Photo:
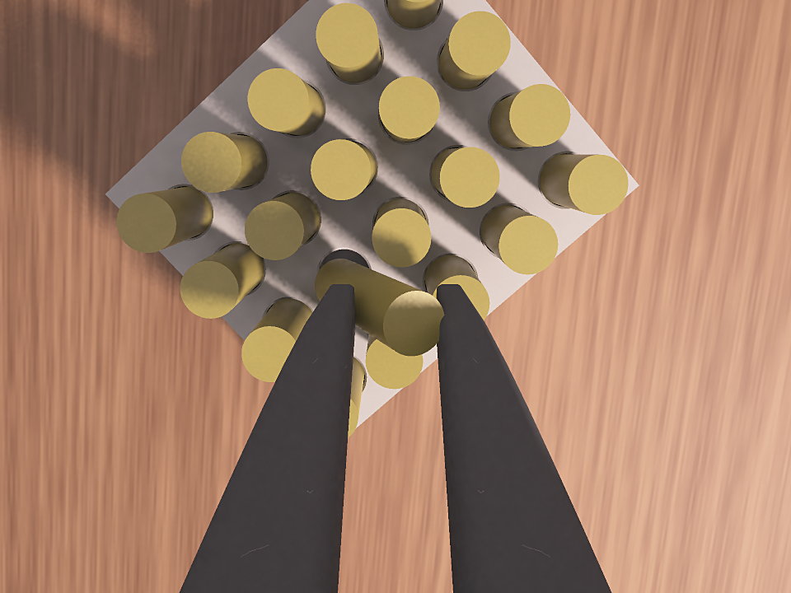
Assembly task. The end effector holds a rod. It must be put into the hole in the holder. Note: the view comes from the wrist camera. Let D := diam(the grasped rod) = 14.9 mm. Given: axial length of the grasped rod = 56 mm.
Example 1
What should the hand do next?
Tilt the rod's tail end 21° to the left, pivoting on its tip. Shift the rod 1 mm to the right and 1 mm toward the top of the picture. Then guide it straight in.

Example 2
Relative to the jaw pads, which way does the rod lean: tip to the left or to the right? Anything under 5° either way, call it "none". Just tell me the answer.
Left

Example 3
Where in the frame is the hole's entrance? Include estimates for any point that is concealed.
(344, 275)

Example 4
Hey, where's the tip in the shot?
(339, 284)

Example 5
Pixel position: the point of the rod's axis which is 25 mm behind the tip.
(368, 299)

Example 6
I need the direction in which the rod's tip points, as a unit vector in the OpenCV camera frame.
[-0.36, -0.17, 0.92]

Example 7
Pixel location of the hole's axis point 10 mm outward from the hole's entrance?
(342, 280)

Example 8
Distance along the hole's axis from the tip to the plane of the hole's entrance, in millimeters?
Can't tell exactly from nearly end-on: about 7 to 32 mm. A side view would help.

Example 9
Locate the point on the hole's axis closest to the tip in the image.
(341, 280)

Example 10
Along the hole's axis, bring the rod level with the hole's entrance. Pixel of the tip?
(342, 278)
